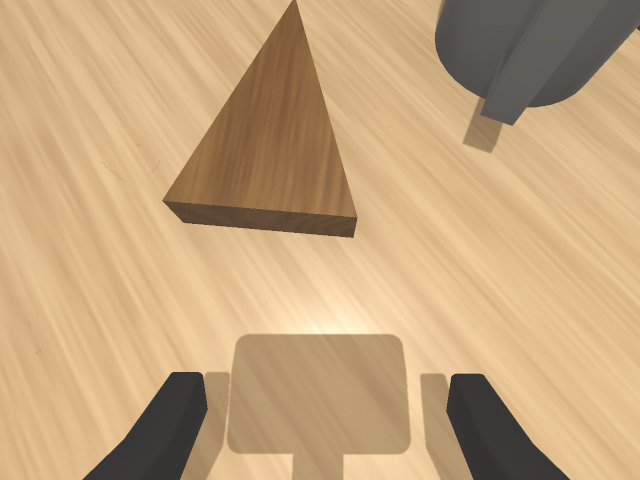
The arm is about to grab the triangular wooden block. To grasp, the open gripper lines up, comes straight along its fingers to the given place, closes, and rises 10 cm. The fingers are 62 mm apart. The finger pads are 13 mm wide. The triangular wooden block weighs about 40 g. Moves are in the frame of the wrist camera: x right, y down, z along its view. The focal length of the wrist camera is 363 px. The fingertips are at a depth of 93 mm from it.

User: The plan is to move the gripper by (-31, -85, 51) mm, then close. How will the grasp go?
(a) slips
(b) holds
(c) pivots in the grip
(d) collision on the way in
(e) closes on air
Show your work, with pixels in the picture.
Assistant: Open fingertips: (166, 124) and (323, 123)
Their height above the table: 11 mm
Way in: a finger hits the triangular wooden block at (336, 144).
Answer: d

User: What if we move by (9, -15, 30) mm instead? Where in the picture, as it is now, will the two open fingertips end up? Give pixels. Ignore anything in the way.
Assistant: (260, 312) and (444, 312)
